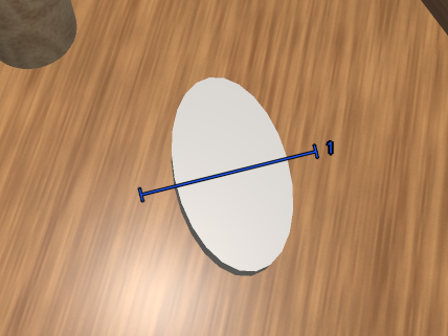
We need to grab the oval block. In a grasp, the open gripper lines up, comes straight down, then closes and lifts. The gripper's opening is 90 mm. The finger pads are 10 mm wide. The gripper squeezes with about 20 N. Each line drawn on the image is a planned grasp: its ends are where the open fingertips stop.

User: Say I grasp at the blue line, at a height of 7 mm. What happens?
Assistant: It's held firmly, and lifts cleanly.
